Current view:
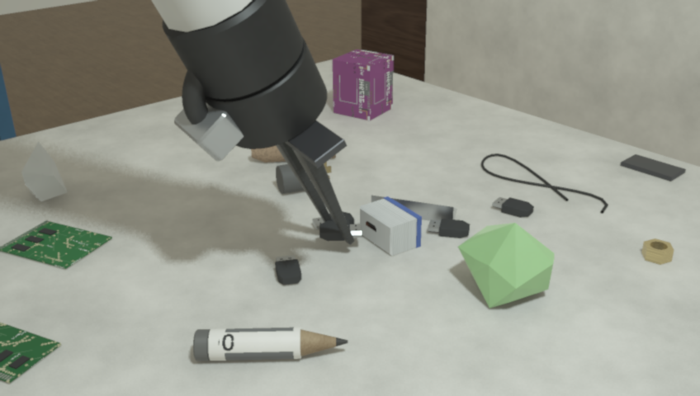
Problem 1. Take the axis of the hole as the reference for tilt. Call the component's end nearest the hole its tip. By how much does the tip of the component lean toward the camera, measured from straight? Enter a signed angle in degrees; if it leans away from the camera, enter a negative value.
27.9°

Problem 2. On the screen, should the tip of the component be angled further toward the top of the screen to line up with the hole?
Yes

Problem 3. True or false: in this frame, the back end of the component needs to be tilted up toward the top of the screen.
False
